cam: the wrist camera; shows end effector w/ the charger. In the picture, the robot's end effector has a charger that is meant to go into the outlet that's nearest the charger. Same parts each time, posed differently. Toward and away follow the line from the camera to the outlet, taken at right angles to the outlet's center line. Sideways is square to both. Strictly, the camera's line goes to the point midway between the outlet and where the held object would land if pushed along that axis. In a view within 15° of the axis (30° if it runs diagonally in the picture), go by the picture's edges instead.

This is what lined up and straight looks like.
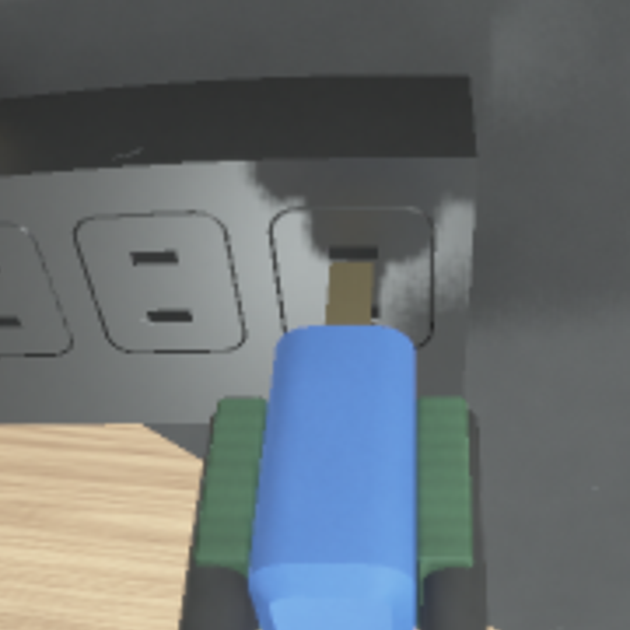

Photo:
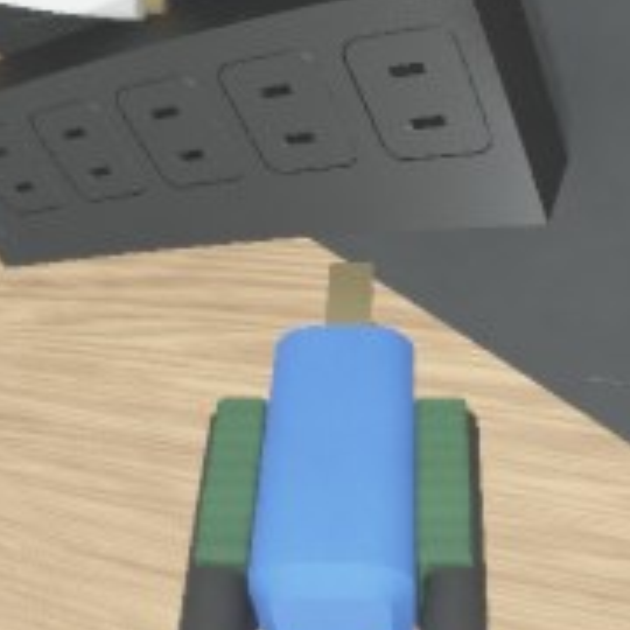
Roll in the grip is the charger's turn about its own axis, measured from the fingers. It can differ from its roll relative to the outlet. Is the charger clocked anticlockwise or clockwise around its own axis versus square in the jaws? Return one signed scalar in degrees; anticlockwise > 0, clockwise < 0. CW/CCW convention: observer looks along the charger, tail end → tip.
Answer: 0
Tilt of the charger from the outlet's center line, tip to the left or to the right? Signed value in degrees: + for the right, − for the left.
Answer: -15
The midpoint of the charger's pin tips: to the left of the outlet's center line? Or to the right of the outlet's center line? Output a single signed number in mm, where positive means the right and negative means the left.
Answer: 6.1
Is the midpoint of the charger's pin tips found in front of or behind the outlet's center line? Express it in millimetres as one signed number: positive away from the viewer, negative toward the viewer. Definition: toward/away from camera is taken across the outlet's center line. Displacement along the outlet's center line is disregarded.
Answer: -5.2
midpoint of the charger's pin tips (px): (353, 295)
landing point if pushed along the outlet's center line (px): (455, 93)
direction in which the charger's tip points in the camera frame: [0.00, -0.80, 0.60]
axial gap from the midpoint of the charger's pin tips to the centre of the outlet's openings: 56.0 mm

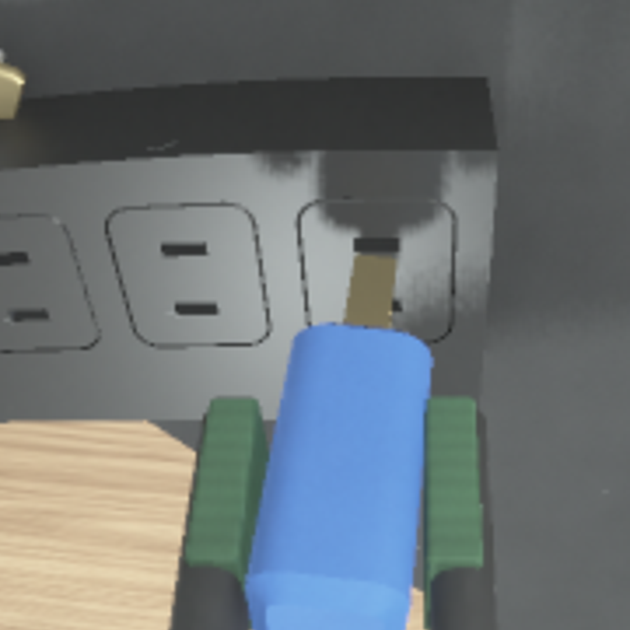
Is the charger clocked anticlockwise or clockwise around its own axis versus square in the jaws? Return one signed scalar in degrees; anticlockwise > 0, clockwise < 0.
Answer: -5
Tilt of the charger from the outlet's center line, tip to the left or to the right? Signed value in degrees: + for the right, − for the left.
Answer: 4
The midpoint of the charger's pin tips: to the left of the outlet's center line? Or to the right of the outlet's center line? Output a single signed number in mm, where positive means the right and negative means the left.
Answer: -0.6
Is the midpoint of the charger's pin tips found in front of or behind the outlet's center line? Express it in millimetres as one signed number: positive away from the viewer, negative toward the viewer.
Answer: -3.9
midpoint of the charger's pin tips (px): (373, 287)
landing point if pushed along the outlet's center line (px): (375, 257)
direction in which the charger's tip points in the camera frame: [0.08, -0.83, 0.55]
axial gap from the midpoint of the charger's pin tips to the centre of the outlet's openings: 7.4 mm

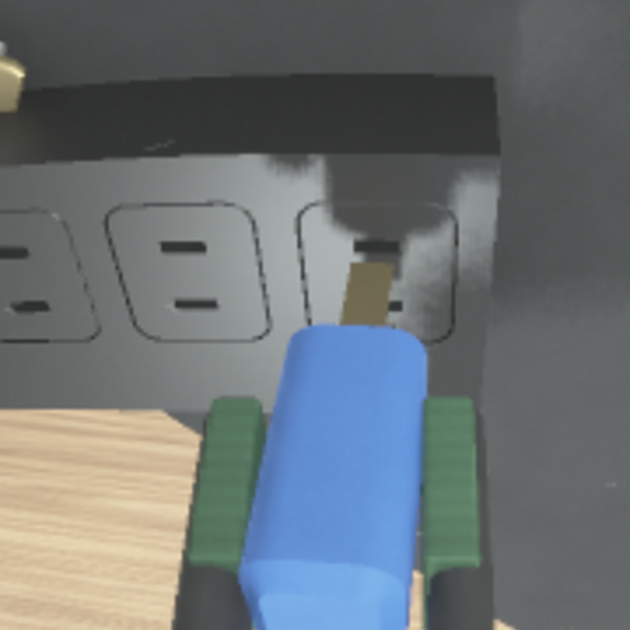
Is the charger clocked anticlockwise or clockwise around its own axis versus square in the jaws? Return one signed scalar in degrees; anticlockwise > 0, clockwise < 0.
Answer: 0
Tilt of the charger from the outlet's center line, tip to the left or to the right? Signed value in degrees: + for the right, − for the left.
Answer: 3
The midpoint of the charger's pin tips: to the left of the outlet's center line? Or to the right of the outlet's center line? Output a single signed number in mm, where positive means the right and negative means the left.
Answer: -0.5
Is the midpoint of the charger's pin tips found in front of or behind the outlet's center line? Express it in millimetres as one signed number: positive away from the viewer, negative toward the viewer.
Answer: -1.5
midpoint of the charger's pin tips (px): (373, 296)
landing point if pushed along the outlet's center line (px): (376, 270)
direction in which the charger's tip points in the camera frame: [0.08, -0.80, 0.60]
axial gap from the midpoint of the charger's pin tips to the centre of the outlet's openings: 5.9 mm

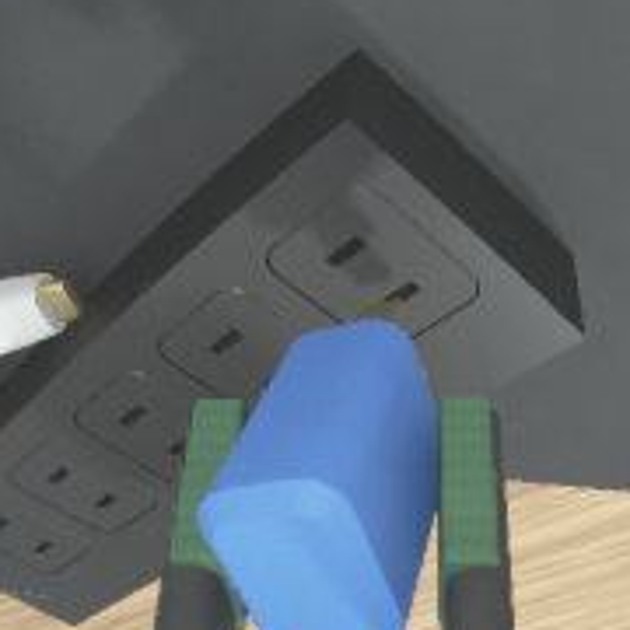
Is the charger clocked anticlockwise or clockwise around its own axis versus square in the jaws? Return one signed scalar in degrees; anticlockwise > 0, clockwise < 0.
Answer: 18
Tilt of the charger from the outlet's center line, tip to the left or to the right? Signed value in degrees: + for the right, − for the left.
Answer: 10
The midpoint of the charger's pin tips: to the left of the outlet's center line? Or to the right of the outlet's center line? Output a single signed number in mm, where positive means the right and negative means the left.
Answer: 4.3
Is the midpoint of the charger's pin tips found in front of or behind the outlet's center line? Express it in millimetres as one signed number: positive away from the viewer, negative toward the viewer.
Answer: 3.9
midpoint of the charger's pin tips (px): (396, 340)
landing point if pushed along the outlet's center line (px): (398, 294)
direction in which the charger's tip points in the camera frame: [0.18, -0.58, 0.79]
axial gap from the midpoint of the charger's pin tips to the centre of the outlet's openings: 11.0 mm

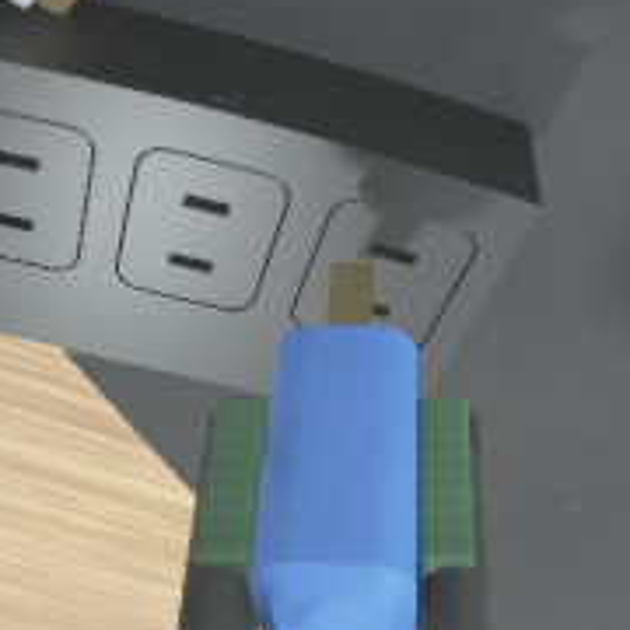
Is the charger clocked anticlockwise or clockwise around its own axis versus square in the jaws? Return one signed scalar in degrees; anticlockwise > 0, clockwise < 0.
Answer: -1
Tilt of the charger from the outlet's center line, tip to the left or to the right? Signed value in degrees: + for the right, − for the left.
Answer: 0
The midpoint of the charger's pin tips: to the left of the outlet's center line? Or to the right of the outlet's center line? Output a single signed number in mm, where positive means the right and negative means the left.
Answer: -4.0
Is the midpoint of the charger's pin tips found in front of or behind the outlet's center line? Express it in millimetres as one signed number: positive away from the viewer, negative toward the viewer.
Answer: -5.5
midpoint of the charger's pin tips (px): (354, 294)
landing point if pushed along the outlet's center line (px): (356, 255)
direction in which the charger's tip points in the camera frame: [0.00, -0.80, 0.60]
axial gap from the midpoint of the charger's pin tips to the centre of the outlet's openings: 9.2 mm

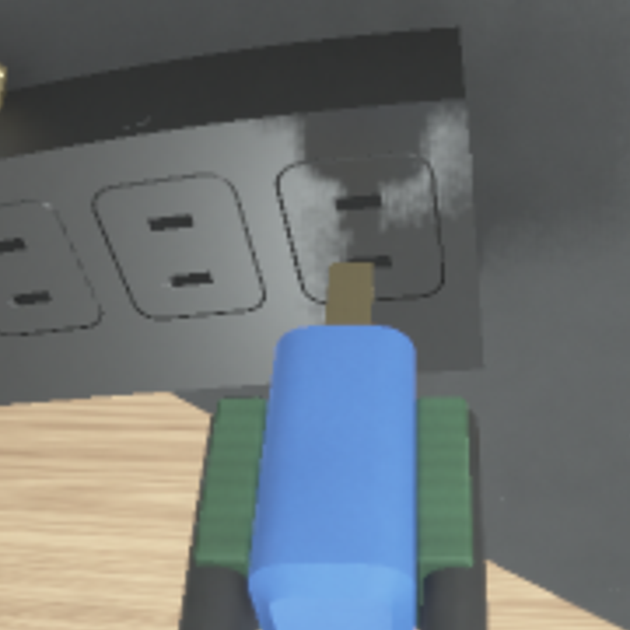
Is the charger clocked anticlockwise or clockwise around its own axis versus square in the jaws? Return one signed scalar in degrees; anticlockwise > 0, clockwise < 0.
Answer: 0
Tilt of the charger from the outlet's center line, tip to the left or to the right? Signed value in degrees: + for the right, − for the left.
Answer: 0
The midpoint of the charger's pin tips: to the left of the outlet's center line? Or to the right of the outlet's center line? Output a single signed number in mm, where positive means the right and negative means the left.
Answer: -0.9
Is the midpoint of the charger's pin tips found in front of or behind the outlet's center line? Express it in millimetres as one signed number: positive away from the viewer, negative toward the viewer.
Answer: 2.2
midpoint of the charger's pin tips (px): (353, 295)
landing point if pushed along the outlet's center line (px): (357, 243)
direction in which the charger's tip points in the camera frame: [0.00, -0.80, 0.60]
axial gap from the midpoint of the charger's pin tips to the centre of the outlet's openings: 12.2 mm

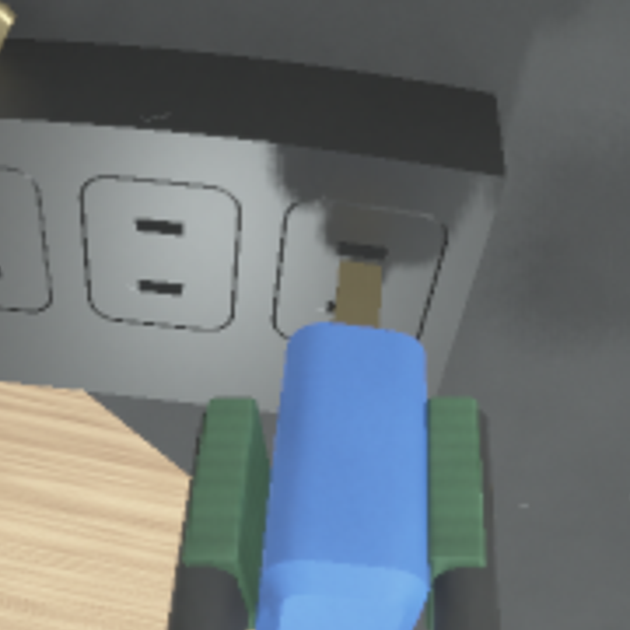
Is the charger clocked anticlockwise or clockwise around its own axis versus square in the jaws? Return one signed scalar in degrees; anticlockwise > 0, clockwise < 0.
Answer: -11
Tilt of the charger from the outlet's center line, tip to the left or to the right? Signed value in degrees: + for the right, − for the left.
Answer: 0
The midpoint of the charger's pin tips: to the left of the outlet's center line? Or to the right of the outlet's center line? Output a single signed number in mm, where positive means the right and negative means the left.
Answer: -0.1
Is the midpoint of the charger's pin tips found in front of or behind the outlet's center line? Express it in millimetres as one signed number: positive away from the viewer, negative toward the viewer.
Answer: 0.2
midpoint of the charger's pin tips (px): (354, 295)
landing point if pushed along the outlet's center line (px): (355, 282)
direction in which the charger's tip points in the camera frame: [0.00, -0.80, 0.60]
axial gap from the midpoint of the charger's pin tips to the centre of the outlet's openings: 2.9 mm
